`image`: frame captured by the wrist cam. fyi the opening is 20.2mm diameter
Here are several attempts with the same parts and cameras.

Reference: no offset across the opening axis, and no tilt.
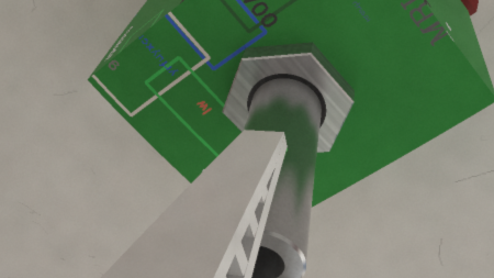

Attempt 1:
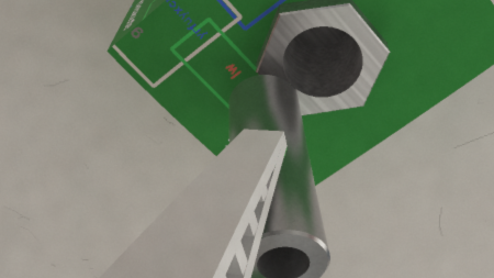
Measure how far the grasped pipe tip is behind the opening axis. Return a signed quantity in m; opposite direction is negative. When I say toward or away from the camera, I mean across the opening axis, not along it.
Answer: 0.0091
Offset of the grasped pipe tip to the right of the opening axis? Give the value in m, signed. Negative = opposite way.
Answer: -0.0152
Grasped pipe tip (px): (263, 104)
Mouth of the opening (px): (323, 63)
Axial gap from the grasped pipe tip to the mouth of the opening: 0.0044 m

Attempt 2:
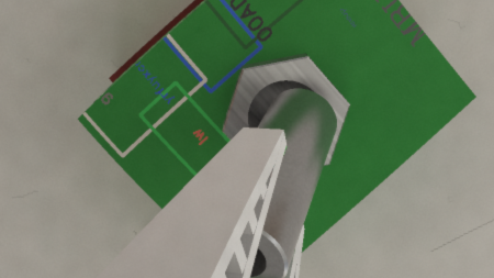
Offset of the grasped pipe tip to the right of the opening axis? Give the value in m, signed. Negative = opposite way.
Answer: 0.0038
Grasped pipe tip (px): (302, 119)
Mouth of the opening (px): (286, 118)
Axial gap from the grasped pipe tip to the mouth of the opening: 0.0042 m
